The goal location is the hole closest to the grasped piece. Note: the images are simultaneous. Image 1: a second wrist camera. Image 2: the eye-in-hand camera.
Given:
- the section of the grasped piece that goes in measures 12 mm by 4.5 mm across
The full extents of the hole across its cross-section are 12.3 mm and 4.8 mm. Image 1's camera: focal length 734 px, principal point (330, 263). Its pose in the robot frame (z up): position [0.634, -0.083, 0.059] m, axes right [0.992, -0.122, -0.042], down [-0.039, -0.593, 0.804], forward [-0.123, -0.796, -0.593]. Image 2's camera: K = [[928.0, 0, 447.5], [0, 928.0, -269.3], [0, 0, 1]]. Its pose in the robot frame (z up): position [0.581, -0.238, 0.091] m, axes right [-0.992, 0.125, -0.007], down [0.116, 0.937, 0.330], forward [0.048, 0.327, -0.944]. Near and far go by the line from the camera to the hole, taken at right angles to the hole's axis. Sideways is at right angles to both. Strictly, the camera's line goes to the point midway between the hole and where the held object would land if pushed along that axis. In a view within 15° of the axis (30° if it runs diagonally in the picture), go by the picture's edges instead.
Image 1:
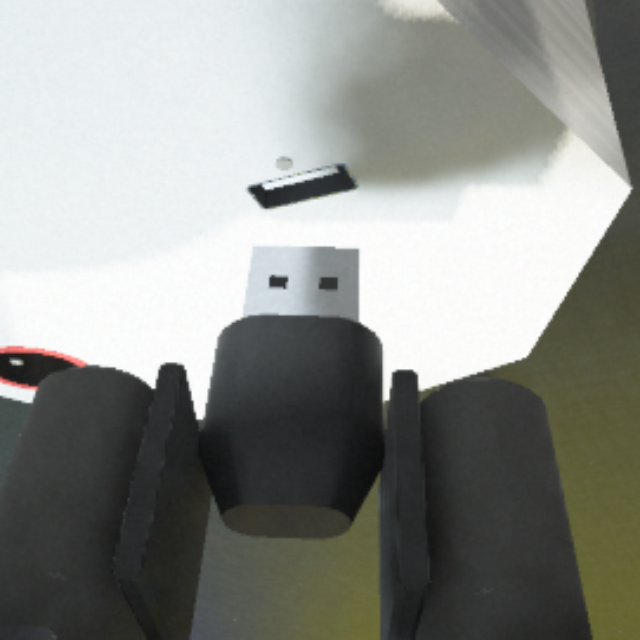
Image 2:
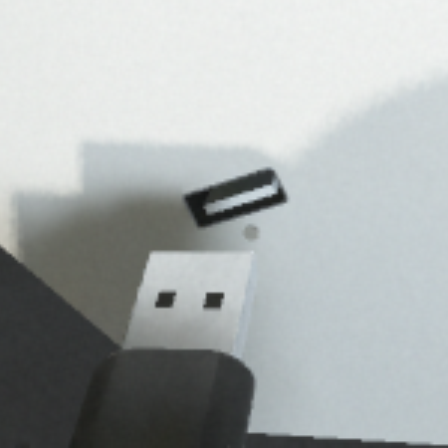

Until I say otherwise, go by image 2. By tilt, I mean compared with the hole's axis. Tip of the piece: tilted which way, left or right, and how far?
6.7° to the left
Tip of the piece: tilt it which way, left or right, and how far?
6.7° to the right
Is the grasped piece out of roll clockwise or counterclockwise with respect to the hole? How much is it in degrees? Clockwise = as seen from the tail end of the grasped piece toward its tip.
21.7 degrees clockwise
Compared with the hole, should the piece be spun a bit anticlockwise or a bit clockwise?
anticlockwise
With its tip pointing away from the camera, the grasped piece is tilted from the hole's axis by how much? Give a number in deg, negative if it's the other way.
-12.4
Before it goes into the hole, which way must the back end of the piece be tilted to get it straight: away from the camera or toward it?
The back end must be tilted 12.4° toward the camera.
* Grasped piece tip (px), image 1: (306, 259)
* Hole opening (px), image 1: (302, 187)
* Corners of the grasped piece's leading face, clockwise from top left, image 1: (252, 243), (360, 246), (359, 274), (255, 271)
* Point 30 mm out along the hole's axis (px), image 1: (296, 433)
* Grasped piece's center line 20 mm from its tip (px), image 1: (295, 411)
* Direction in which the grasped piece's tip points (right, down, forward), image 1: [0.03, -0.72, 0.70]
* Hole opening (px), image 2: (235, 198)
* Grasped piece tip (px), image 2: (205, 262)
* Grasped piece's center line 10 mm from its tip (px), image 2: (181, 353)
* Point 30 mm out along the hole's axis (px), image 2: (148, 425)
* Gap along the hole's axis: 10 mm
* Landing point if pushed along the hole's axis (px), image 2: (229, 200)
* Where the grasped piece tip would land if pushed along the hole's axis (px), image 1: (308, 186)
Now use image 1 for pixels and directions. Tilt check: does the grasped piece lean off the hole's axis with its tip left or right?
Right
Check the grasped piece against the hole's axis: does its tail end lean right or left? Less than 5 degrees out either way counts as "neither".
neither
